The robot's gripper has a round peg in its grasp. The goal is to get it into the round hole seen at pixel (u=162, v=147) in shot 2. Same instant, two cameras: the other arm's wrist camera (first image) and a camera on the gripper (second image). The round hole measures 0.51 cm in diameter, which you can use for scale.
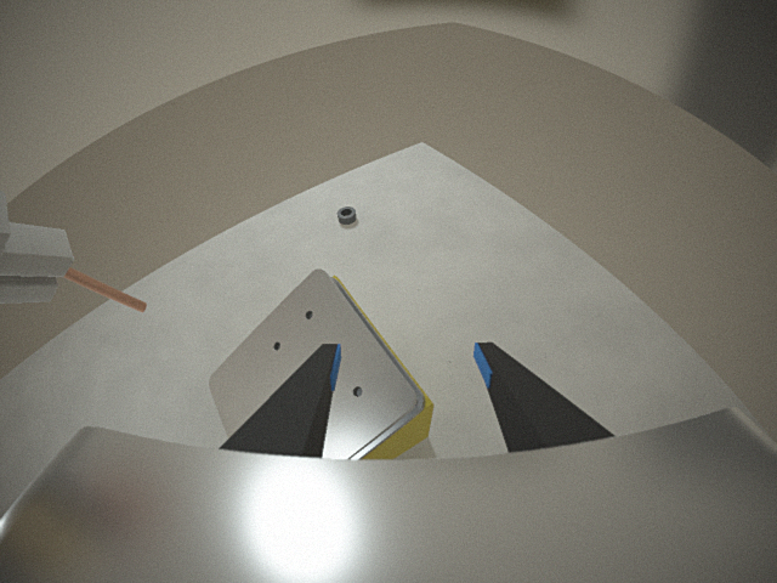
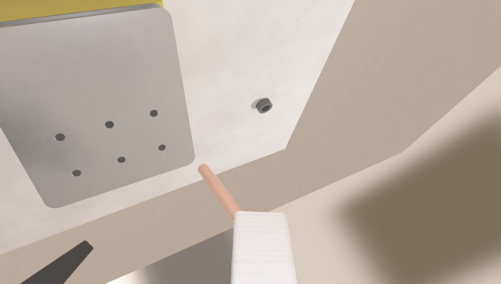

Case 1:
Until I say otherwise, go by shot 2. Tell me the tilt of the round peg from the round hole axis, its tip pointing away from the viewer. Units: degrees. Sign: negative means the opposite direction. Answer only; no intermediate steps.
0

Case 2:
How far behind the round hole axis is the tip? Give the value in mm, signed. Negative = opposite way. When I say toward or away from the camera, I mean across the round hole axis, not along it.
-36.1

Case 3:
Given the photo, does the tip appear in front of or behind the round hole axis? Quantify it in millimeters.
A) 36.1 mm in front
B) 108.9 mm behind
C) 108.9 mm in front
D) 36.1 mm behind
A

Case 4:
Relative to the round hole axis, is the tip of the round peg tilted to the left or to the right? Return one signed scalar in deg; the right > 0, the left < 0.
-2

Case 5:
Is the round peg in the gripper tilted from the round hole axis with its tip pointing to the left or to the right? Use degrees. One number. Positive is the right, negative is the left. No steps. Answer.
-2

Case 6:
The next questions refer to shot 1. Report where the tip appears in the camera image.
[144, 307]

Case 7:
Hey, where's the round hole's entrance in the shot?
[308, 314]

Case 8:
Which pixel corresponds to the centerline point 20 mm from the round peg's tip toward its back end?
[107, 291]

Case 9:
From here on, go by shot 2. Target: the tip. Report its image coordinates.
[202, 168]

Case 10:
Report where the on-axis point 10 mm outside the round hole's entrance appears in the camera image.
[165, 155]

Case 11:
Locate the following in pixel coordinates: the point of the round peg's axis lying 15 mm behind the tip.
[217, 187]

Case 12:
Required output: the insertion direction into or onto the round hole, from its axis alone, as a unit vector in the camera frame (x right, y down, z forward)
[-0.47, -0.49, 0.74]

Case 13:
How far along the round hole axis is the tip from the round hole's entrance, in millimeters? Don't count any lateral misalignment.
81.7 mm

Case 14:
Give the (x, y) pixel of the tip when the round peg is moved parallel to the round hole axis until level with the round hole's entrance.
[157, 96]

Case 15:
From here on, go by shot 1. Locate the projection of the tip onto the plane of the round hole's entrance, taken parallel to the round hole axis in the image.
[262, 352]
